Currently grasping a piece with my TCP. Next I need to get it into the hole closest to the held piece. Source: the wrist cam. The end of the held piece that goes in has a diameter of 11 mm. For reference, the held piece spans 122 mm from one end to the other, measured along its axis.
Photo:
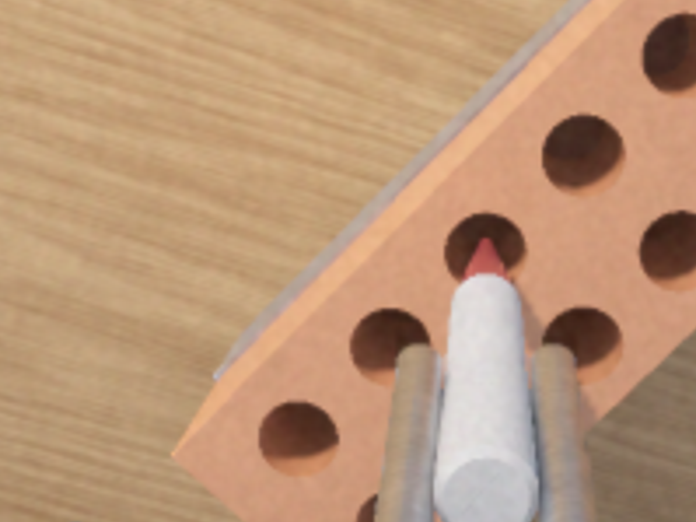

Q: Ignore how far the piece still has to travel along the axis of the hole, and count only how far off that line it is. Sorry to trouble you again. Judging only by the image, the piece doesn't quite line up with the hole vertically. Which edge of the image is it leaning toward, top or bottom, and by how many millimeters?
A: Top, 2.4 mm

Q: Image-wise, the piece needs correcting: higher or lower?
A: Lower
